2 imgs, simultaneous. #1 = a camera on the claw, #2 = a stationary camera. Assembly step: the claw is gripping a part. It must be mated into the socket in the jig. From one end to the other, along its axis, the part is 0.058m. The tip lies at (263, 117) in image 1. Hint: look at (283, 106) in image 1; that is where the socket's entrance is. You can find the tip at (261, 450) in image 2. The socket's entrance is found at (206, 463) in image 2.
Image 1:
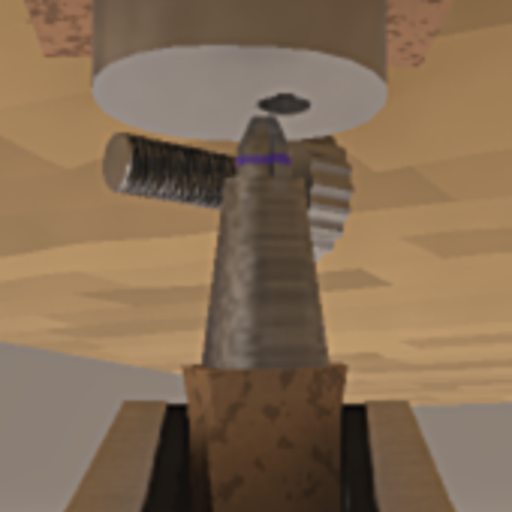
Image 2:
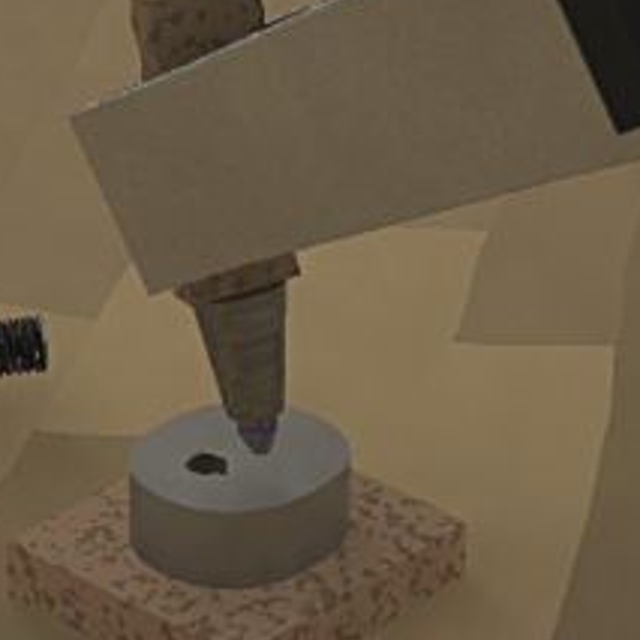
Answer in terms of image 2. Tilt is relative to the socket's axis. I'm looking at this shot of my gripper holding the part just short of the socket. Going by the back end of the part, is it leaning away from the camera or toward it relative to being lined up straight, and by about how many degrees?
Away from the camera, 6°
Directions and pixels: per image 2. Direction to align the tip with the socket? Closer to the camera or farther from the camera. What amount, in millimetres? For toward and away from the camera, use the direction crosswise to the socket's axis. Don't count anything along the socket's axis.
3 mm farther
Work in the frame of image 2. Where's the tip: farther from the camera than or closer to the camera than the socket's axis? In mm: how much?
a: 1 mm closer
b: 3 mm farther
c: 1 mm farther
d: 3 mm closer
d
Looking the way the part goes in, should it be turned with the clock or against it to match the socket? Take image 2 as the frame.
Against it
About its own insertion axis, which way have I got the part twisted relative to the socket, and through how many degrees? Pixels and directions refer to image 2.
Clockwise, through 24 degrees.
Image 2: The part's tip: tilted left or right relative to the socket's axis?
Right
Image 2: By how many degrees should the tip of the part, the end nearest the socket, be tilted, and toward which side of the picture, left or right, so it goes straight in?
8° to the left
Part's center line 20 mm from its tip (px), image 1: (265, 350)
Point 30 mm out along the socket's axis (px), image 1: (284, 429)
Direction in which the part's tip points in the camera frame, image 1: [0.00, -0.98, -0.22]
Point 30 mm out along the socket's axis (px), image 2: (206, 238)
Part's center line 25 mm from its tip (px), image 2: (232, 254)
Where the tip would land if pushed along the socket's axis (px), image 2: (261, 475)
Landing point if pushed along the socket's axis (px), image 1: (263, 78)
